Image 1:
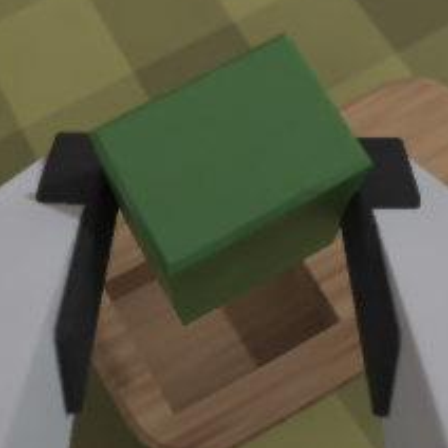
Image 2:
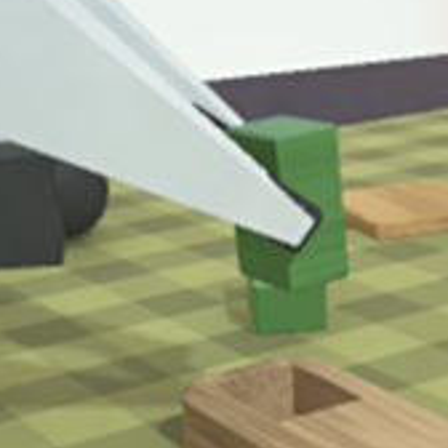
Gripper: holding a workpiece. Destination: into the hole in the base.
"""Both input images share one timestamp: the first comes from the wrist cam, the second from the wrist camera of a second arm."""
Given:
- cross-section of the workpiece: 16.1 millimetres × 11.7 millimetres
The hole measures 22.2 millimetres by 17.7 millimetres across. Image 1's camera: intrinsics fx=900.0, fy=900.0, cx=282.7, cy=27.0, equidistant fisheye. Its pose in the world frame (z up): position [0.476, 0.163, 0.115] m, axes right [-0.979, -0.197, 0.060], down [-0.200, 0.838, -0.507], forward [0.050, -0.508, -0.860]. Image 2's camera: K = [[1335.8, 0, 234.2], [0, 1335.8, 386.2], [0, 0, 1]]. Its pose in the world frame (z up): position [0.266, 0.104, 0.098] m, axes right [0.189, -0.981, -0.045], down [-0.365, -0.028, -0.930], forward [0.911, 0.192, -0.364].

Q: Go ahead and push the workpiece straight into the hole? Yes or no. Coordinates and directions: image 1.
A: No. Swing the workpiece's top 4 degrees up in the image, pivoting on its tip. Then guide it straight in.
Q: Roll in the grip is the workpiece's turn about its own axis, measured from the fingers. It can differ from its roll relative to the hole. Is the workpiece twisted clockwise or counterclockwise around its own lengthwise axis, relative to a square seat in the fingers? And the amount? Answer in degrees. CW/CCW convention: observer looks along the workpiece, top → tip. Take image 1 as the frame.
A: counterclockwise, 30 degrees
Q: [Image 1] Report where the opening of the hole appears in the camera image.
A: x=220, y=303
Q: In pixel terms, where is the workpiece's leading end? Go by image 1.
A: x=228, y=233
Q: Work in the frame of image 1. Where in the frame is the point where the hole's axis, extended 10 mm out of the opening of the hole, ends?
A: x=220, y=282
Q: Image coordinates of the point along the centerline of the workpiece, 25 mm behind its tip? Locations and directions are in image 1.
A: x=229, y=149
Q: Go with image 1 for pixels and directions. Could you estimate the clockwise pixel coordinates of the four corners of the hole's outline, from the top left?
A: x=101, y=283, x=264, y=198, x=341, y=320, x=174, y=415
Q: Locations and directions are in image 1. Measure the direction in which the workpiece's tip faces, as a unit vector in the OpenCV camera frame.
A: [-0.06, 0.45, 0.89]
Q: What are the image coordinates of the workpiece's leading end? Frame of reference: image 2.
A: x=293, y=276
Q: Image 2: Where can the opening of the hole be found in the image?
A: x=285, y=391
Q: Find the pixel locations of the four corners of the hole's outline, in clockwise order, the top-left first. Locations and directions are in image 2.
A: x=210, y=384, x=292, y=363, x=363, y=398, x=277, y=422
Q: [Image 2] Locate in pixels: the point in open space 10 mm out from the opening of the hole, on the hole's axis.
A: x=283, y=337
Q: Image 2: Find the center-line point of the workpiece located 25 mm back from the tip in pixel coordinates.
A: x=278, y=130
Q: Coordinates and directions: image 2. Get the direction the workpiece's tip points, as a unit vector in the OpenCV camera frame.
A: [0.11, 0.93, 0.36]
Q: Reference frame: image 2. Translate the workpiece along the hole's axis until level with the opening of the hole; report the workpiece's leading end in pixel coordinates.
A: x=297, y=392
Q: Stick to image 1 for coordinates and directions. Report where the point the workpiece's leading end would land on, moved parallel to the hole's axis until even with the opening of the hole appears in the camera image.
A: x=227, y=287
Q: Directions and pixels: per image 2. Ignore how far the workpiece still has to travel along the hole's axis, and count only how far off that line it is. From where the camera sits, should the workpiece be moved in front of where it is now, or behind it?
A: behind
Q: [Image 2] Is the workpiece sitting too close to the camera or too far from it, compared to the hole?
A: Too close
